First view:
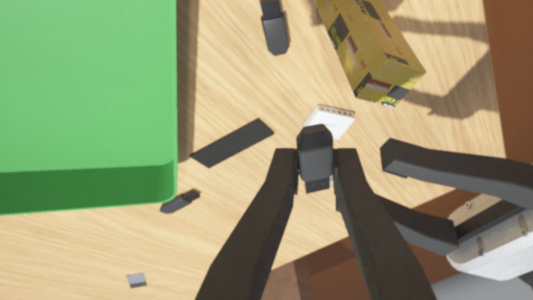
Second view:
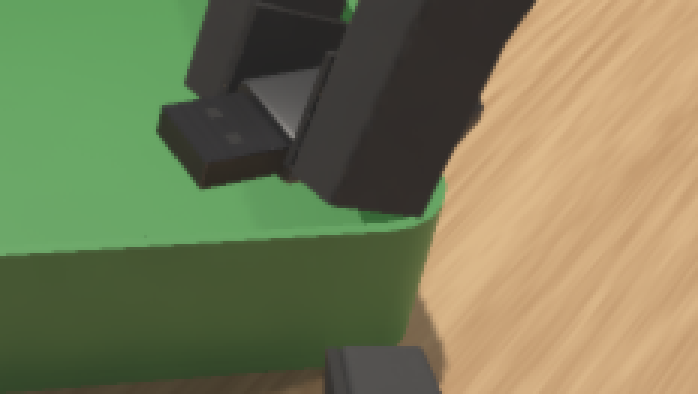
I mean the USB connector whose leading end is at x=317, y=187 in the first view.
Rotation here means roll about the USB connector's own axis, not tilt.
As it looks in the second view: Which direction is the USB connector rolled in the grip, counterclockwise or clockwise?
clockwise
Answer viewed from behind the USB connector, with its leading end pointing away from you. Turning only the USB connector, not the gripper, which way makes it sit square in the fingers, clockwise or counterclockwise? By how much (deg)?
clockwise, 13 degrees
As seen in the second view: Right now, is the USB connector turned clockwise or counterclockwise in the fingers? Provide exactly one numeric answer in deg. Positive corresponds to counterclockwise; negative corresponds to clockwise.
-13
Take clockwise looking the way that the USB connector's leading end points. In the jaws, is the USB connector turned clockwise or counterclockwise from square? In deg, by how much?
counterclockwise, 13 degrees
